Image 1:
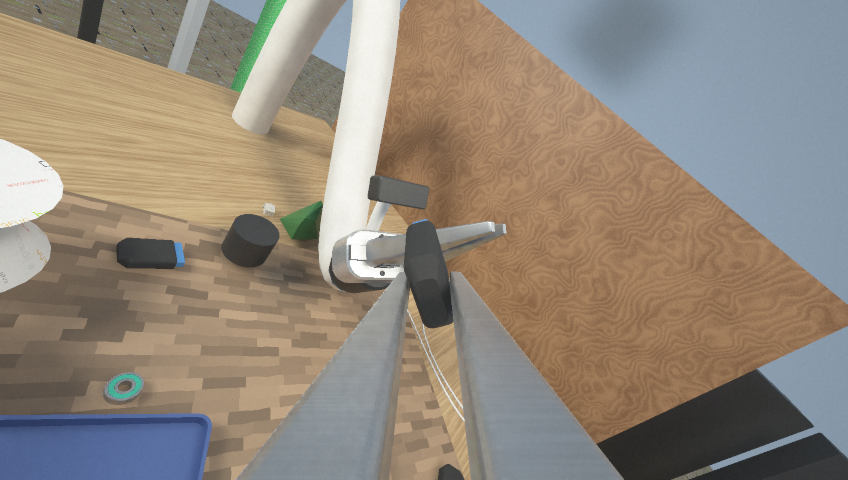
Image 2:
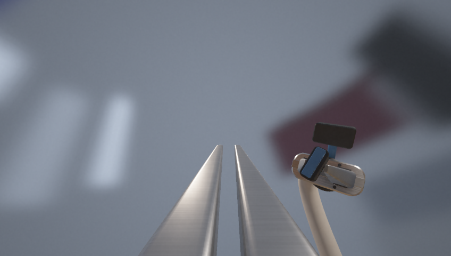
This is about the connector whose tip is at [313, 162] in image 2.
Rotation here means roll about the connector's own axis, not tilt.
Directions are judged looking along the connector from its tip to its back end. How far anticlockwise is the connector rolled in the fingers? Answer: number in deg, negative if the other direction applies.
-16
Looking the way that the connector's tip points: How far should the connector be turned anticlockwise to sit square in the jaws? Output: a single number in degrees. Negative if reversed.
-16
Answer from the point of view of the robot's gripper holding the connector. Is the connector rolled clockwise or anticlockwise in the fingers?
Anticlockwise
